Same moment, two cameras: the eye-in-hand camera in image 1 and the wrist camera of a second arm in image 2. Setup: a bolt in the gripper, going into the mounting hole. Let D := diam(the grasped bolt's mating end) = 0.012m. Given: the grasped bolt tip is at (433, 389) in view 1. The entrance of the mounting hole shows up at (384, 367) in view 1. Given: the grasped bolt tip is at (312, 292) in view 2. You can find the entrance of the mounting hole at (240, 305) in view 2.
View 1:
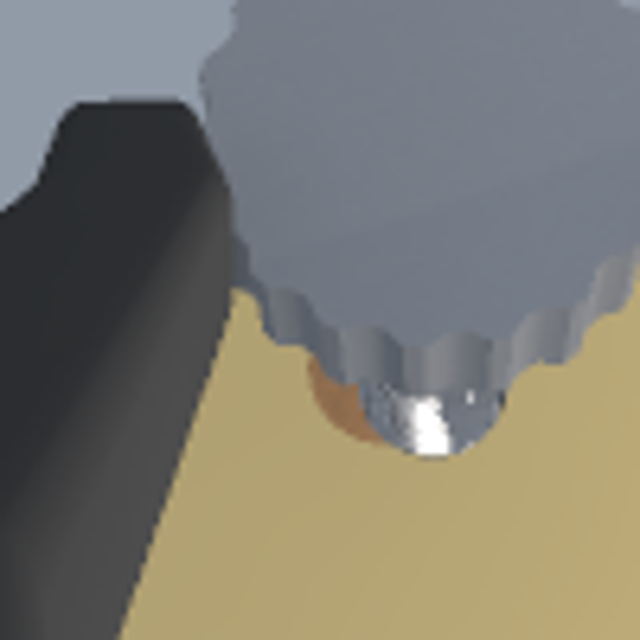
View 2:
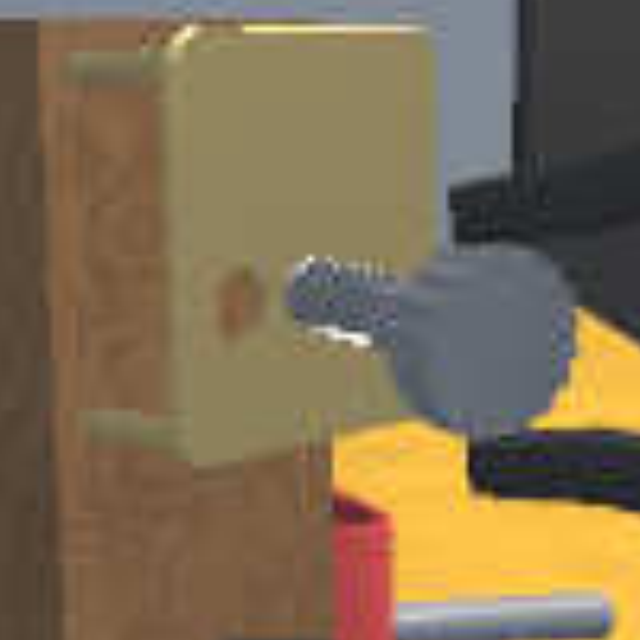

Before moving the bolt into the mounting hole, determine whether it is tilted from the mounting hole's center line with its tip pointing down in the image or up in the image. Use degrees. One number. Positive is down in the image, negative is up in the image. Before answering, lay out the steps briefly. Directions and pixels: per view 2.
Tip at (312, 292)
30 mm back along its center line: (423, 323)
If it were straight, that would be at (463, 301)
The difference has a component of 24.9 px down in the image
At about 6.55 px/mm, that's 24.9 / 6.55 = 3.8 mm
Its back end leans asin(3.8 / 30) = 7° that way, so its tip points up in the image
So: -7

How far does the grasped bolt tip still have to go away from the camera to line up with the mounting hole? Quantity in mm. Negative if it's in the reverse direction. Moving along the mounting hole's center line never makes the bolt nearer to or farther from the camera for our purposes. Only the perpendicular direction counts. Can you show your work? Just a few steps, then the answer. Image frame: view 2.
Tip at (312, 292), mounting hole at (240, 305)
Gap along the axis ≈ 13.5 mm
Pushed straight in, it lands at (250, 288)
Its miss has a component of 8.4 px farther from the camera
Scale that way ≈ 3.84 px/mm
Offset = 8.4 / 3.84 = 2.2 mm
So: -2.2

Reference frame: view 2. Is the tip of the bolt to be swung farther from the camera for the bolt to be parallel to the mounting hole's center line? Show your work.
Tip at (312, 292)
30 mm back along its center line: (423, 323)
If it were straight, that would be at (463, 301)
The difference has a component of 30.1 px closer to the camera
At about 3.74 px/mm, that's 30.1 / 3.74 = 8.0 mm
Its back end leans asin(8.0 / 30) = 15° that way, so its tip points farther from the camera
So: no
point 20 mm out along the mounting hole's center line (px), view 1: (406, 352)
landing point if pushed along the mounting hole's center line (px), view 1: (416, 396)

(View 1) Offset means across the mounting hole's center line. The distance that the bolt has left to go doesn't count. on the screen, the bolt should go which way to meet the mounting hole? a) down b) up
b

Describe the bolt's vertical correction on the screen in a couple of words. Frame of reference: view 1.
Move it up
